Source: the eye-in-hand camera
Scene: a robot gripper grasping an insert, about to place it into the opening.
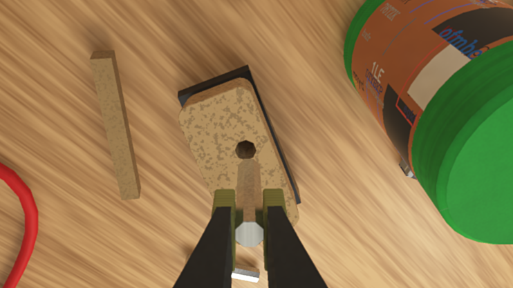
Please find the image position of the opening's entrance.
(245,150)

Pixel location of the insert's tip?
(248,168)

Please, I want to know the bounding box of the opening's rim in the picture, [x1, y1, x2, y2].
[235, 140, 256, 160]

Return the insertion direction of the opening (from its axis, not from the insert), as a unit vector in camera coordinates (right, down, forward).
[-0.03, -0.26, 0.97]

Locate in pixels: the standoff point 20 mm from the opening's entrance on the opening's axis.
(245,167)

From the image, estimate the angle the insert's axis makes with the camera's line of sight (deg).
23

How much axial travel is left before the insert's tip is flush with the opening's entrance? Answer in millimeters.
22.1 mm

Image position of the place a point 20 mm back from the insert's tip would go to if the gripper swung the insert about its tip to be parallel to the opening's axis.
(248,191)

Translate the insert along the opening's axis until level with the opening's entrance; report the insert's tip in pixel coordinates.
(248,149)

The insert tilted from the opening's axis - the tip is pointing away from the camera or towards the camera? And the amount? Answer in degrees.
3° towards

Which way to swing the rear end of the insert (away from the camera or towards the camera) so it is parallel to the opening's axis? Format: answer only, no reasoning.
Towards

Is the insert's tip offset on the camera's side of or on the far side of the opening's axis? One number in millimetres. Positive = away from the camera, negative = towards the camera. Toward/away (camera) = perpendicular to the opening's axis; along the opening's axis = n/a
-0.5

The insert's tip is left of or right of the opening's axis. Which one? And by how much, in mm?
1.3 mm right

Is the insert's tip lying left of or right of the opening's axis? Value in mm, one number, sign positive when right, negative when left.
1.3
